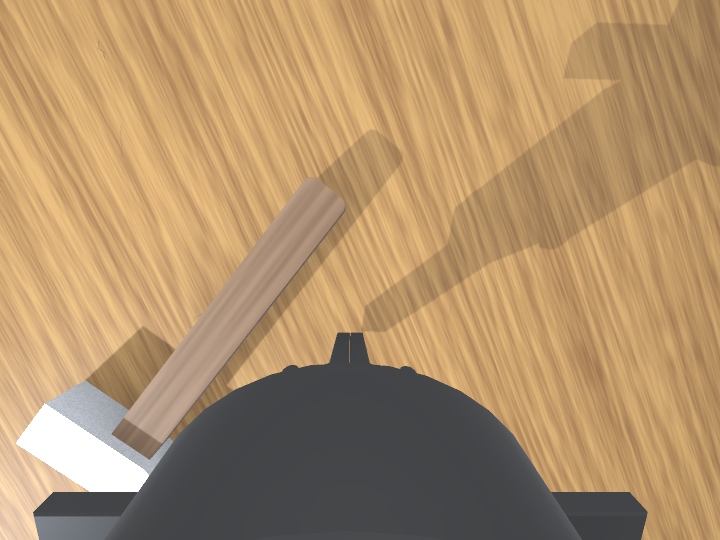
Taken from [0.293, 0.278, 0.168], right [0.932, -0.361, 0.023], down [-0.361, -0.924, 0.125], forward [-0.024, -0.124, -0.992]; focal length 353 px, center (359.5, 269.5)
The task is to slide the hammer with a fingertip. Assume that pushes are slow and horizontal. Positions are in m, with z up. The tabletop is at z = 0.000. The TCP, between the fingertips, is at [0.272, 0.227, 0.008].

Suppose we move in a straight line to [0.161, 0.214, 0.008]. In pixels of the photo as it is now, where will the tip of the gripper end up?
[142, 451]

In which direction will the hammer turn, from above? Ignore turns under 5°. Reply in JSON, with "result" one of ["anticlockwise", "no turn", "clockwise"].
{"result": "no turn"}
